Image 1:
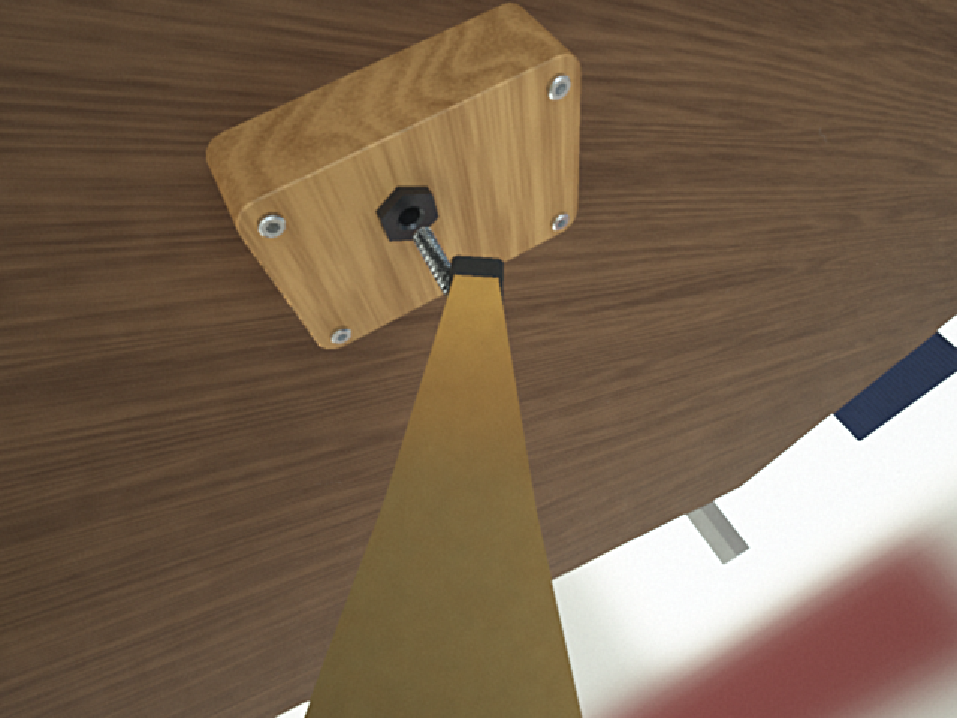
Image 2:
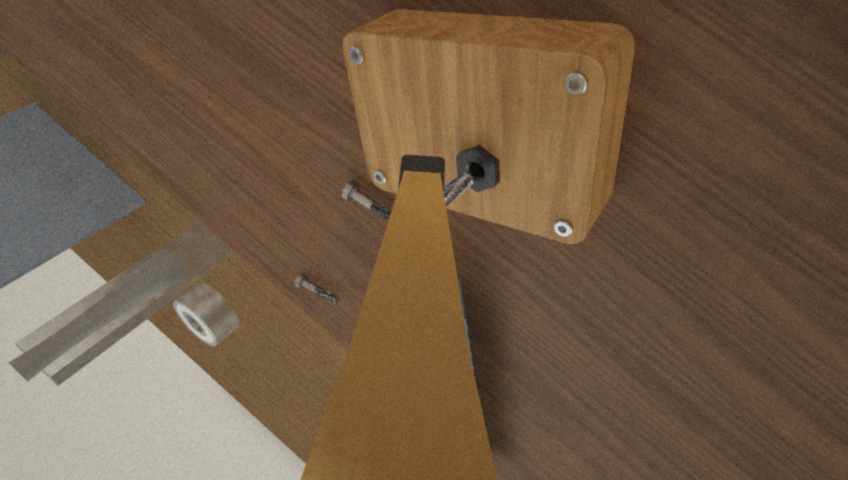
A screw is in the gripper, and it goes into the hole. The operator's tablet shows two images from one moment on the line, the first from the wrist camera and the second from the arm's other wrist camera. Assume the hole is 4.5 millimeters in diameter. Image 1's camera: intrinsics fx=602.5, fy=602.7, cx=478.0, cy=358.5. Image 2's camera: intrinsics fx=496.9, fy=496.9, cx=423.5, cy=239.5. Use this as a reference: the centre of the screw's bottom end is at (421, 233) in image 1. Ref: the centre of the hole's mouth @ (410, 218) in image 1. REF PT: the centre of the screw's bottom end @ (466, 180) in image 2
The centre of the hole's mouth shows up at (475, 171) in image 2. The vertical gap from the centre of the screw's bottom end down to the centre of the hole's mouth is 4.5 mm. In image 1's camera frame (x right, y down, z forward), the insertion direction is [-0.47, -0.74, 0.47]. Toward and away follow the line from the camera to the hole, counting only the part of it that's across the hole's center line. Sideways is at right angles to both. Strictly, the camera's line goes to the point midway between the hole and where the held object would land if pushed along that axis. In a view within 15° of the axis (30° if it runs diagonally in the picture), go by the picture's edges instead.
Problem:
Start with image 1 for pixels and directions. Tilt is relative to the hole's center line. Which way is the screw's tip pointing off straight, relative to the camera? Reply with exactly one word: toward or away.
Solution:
toward
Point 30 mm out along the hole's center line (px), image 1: (486, 331)
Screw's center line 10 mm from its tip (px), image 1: (444, 275)
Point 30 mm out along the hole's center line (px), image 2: (407, 239)
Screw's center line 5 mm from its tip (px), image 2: (456, 187)
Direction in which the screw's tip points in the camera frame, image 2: [0.53, -0.45, 0.72]
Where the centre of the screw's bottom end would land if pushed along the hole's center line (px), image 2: (474, 171)
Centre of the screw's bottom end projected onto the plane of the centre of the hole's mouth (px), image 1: (411, 218)
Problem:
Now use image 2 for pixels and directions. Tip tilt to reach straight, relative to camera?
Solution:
8° toward the camera.
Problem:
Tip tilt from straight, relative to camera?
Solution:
8° away from the camera.
